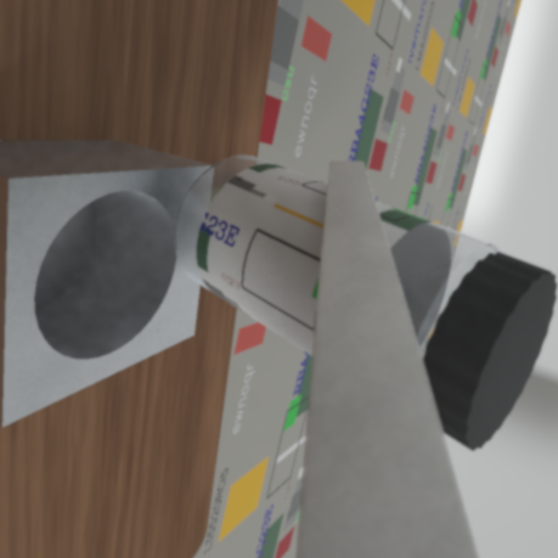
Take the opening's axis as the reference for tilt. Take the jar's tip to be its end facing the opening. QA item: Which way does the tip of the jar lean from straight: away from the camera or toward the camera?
The tip leans 10.9° away from the camera.
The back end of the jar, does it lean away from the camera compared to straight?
No
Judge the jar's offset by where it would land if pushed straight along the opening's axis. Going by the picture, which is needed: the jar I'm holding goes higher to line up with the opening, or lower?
lower
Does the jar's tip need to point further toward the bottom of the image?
Yes
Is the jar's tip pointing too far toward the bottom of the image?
No
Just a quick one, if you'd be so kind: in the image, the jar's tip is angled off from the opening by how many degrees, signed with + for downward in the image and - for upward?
-7.4°
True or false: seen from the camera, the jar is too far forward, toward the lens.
False
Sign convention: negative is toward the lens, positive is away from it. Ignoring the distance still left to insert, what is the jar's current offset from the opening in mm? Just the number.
27.3
